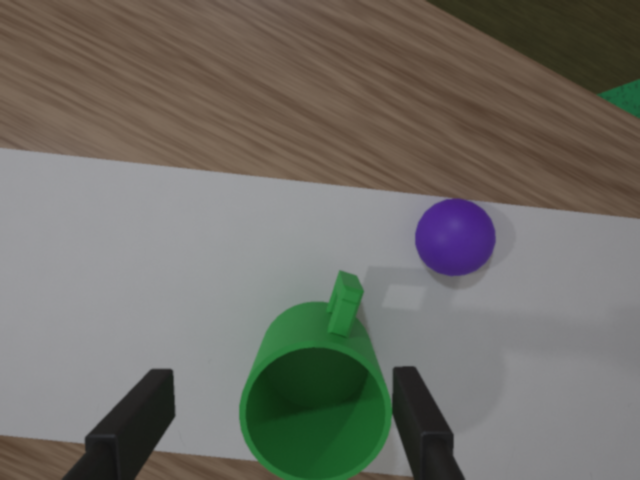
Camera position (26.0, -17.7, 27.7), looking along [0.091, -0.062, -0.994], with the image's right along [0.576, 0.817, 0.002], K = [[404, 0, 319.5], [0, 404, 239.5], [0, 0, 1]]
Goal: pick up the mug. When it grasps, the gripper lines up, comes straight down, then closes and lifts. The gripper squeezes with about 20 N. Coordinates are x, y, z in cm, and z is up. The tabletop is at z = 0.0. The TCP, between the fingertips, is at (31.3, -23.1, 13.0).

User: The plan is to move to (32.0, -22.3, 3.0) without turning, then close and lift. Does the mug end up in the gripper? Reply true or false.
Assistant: true

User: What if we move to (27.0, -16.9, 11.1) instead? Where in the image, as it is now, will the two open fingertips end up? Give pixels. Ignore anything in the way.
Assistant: (247, 205) and (450, 204)

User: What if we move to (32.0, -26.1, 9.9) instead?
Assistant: (156, 407) and (334, 405)

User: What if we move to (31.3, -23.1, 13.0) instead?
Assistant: (175, 393) and (392, 391)

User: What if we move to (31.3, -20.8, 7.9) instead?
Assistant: (246, 319) and (410, 318)

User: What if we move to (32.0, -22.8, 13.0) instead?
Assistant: (191, 403) and (408, 401)

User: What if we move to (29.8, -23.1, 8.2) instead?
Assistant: (190, 321) and (357, 320)

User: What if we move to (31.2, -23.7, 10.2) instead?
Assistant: (183, 367) and (367, 366)
